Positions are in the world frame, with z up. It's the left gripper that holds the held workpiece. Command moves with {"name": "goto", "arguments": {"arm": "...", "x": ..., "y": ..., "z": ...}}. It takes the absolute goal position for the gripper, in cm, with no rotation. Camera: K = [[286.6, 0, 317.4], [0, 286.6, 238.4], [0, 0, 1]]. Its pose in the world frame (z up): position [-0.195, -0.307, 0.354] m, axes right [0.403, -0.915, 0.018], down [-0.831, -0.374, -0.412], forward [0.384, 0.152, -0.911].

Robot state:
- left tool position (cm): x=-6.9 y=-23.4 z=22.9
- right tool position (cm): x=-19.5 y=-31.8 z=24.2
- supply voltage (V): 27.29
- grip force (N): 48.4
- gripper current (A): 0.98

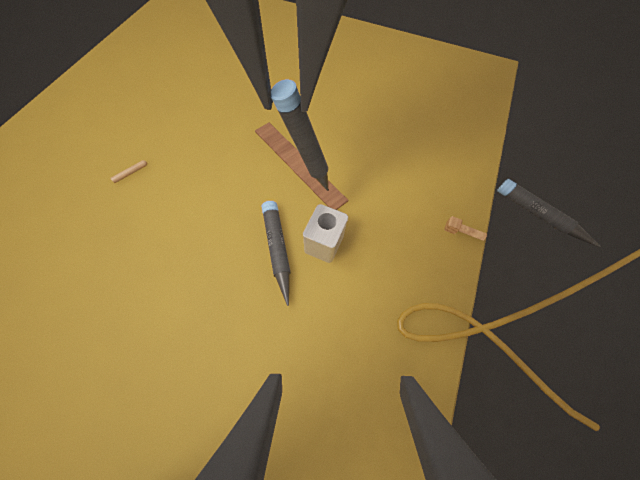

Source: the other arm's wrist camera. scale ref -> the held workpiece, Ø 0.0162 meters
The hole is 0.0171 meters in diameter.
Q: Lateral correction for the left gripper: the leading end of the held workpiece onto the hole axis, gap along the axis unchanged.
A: {"name": "goto", "arguments": {"arm": "left", "x": -9.4, "y": -24.4, "z": 22.9}}
